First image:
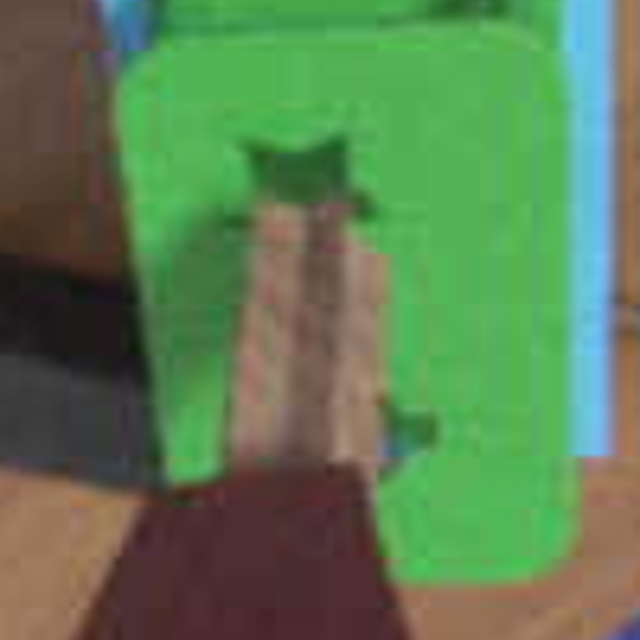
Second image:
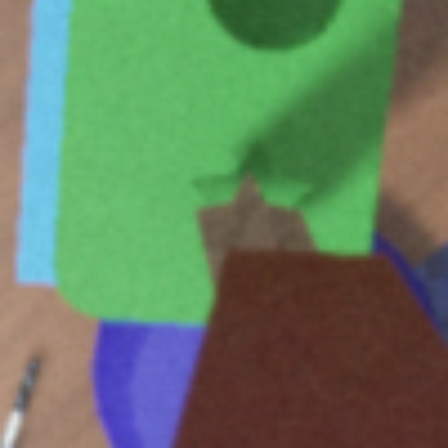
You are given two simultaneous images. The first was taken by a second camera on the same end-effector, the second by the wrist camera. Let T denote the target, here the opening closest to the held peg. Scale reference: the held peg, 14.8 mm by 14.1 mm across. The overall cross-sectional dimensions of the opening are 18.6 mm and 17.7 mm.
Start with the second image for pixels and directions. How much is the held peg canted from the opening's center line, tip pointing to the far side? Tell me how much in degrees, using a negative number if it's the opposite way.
0
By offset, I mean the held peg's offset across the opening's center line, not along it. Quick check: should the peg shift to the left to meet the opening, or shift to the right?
It should shift to the right.
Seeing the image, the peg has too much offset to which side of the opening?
The left
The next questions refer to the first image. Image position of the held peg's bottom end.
(311, 245)
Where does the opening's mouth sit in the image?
(299, 196)
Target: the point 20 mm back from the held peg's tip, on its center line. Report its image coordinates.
(300, 366)
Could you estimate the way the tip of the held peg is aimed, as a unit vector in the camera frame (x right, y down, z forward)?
[0.06, -0.62, 0.78]
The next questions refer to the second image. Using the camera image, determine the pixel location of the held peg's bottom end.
(247, 226)
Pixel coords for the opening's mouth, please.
(252, 203)
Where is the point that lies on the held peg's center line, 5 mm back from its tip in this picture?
(250, 237)
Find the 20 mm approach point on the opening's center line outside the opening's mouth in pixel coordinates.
(267, 246)
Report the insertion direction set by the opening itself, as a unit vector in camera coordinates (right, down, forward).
[-0.11, -0.29, 0.95]
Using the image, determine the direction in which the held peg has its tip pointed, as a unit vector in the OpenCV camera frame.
[-0.11, -0.29, 0.95]
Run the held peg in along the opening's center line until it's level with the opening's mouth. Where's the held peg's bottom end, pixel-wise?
(240, 206)
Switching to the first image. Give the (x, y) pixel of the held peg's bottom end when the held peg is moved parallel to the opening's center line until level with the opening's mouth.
(315, 191)
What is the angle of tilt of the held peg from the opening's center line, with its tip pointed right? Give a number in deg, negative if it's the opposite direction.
0
